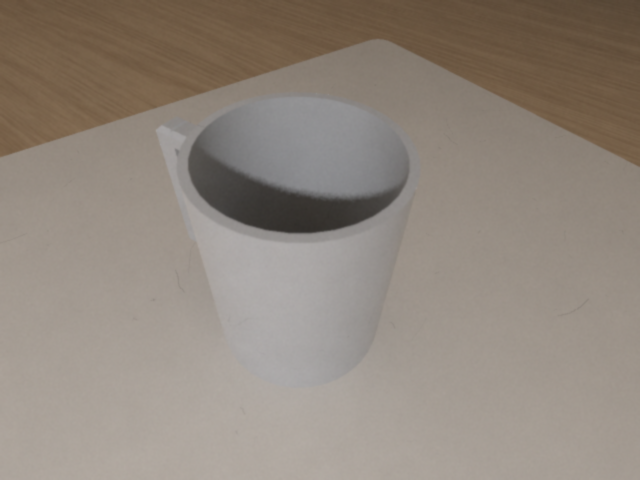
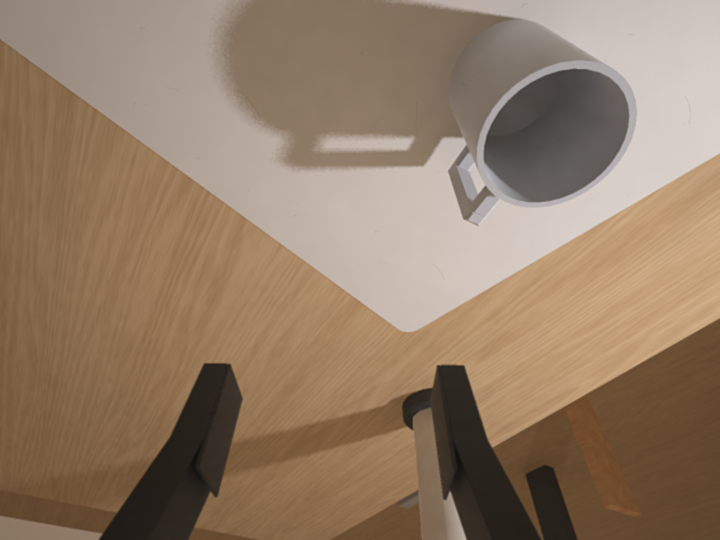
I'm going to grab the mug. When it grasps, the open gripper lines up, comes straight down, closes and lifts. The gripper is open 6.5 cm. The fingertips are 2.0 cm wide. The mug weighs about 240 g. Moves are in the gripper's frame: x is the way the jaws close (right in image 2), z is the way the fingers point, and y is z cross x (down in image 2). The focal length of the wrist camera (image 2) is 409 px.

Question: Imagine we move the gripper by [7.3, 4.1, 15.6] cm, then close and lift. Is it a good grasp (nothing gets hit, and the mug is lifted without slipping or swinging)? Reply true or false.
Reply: false

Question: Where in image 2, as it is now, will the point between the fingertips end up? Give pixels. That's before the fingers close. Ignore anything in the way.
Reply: [457, 221]

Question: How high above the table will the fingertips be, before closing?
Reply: 7.2 cm

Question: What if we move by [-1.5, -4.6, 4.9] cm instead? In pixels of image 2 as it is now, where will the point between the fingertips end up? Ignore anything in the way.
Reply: [292, 186]

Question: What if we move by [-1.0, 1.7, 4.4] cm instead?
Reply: [319, 319]

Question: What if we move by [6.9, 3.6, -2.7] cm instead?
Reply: [540, 514]

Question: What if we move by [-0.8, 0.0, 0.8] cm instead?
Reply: [312, 362]
